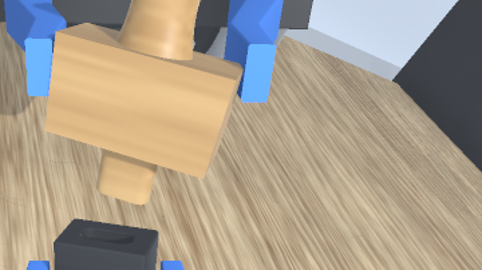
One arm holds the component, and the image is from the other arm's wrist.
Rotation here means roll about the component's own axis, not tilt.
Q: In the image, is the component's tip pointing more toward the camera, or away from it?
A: away
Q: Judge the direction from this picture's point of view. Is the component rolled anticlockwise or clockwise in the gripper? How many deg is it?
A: clockwise, 16°
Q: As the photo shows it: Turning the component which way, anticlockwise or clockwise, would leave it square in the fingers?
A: anticlockwise
